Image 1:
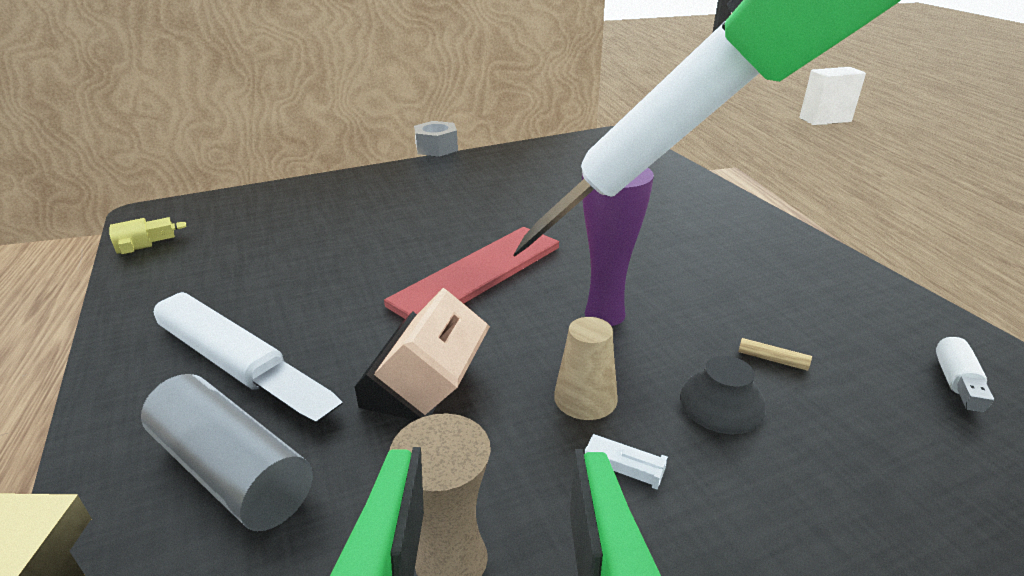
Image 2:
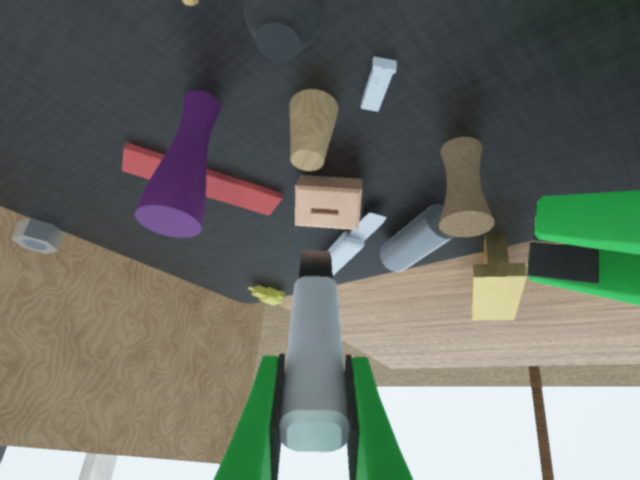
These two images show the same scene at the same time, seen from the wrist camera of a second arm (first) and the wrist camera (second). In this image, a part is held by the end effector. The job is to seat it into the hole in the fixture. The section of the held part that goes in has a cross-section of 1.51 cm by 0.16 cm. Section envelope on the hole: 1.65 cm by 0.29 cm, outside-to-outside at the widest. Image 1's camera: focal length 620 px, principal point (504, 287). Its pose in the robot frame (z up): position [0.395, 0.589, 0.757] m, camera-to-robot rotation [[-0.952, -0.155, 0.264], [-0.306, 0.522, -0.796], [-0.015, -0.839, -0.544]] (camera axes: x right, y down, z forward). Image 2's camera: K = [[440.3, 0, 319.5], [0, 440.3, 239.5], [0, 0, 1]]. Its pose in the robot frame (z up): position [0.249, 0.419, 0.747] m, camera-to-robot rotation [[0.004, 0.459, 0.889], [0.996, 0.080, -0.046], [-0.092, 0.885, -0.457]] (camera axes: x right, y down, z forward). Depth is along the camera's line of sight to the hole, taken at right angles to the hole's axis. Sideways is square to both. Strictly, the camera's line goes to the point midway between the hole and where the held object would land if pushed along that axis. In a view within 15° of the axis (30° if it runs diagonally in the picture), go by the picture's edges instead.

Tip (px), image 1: (519, 245)
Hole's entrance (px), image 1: (450, 327)
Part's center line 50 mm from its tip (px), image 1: (620, 155)
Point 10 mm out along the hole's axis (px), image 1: (464, 313)
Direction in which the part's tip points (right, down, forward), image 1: [-0.58, 0.49, 0.64]
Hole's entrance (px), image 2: (324, 211)
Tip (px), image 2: (316, 251)
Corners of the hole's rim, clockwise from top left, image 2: (311, 208), (338, 210), (338, 214), (311, 212)
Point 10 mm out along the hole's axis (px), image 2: (323, 217)
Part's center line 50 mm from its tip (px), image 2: (315, 301)
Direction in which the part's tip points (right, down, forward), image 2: [0.00, -0.38, 0.93]
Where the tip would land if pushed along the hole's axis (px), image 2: (323, 217)
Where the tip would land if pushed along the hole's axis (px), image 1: (443, 320)

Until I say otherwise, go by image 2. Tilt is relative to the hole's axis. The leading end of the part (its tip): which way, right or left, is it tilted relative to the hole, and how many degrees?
Left, 5°

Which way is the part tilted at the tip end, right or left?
Left

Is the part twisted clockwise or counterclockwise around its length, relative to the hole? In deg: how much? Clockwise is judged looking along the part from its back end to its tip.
Counterclockwise, 1°

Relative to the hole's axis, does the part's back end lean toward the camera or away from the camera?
Toward

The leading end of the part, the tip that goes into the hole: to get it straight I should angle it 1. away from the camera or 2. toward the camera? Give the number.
2

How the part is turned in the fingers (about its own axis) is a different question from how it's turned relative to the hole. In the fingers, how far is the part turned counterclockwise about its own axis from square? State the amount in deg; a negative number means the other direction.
0

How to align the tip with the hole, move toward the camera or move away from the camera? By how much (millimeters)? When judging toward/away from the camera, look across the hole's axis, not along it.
Toward, 3.6 mm

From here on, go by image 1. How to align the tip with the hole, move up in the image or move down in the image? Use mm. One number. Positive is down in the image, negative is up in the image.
+3.6

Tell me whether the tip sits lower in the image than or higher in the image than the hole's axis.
Higher
